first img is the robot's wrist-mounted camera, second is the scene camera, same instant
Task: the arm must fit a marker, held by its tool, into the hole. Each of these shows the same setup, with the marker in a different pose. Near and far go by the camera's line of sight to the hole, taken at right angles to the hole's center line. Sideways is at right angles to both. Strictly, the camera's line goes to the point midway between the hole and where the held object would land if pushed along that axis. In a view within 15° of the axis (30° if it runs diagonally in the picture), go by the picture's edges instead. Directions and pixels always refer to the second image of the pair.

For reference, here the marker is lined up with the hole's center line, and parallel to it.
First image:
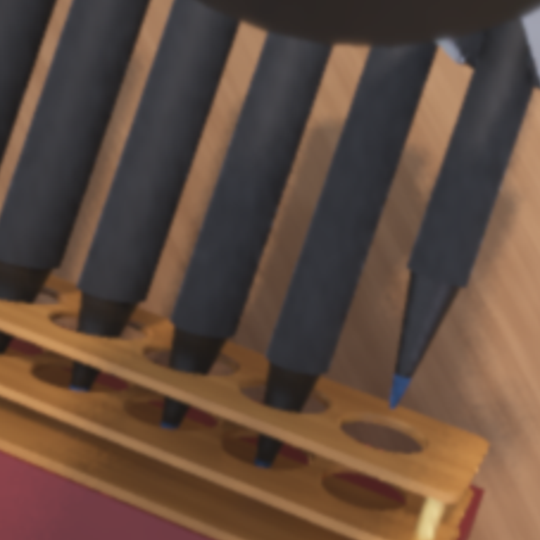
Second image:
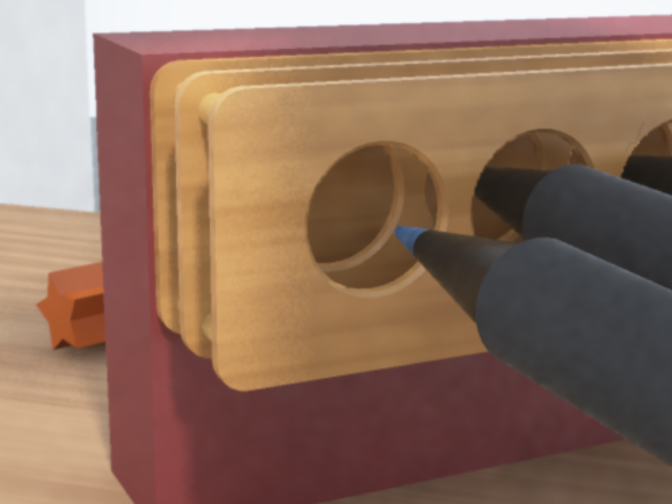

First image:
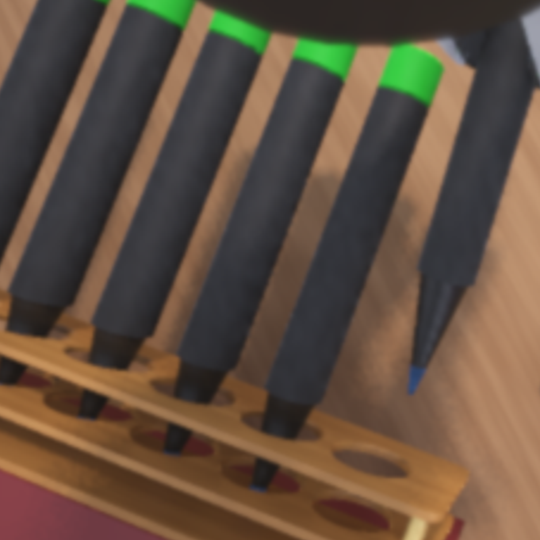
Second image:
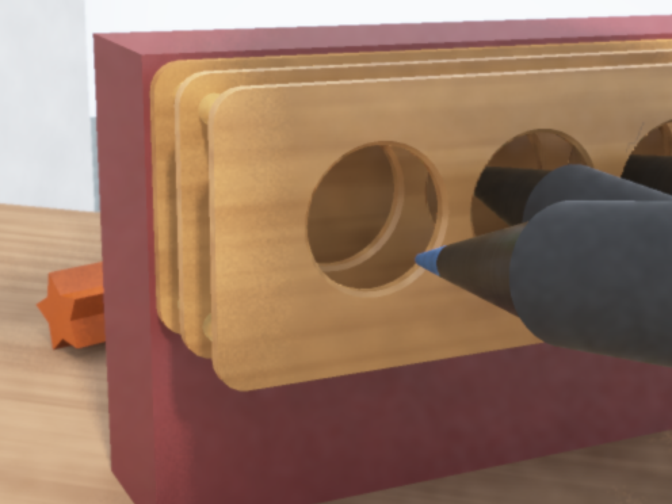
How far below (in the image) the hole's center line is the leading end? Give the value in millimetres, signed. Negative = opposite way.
2.1
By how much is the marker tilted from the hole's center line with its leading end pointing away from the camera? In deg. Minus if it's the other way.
6
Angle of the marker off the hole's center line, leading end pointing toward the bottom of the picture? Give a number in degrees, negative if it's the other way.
11
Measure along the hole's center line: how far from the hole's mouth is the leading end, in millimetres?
20.9 mm
